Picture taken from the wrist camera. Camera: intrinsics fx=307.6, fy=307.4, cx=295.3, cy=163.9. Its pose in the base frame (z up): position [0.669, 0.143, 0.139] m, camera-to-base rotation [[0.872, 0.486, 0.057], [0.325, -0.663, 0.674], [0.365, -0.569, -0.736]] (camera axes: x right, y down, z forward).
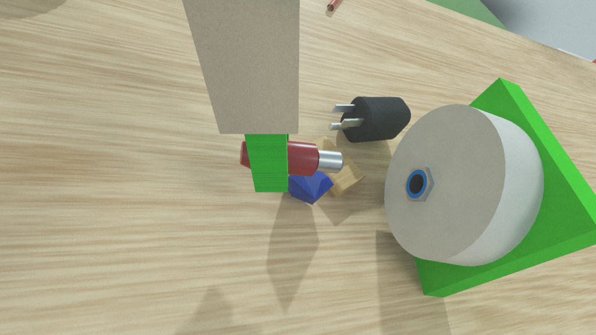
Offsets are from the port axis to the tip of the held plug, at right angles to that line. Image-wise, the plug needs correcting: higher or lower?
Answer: Lower

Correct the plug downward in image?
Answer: Yes
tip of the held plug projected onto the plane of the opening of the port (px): x=418, y=182

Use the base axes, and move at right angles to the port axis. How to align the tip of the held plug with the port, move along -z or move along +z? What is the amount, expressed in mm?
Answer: 1.8 mm -z
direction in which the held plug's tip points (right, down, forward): [0.96, 0.09, 0.26]
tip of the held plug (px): x=340, y=162
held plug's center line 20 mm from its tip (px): x=299, y=158
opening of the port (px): x=416, y=183

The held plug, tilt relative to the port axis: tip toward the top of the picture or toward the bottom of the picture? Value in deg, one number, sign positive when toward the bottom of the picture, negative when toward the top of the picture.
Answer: -8

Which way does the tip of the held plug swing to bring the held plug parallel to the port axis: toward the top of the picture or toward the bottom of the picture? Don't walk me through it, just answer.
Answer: down

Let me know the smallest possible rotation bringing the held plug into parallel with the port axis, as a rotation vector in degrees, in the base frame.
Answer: [-2, 6, -5]
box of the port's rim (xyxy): [409, 173, 423, 193]
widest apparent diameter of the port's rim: 21 px
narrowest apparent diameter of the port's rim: 14 px

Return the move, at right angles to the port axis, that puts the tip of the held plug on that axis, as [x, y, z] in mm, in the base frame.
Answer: [-0.1, 0.3, -1.8]
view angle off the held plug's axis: 67°
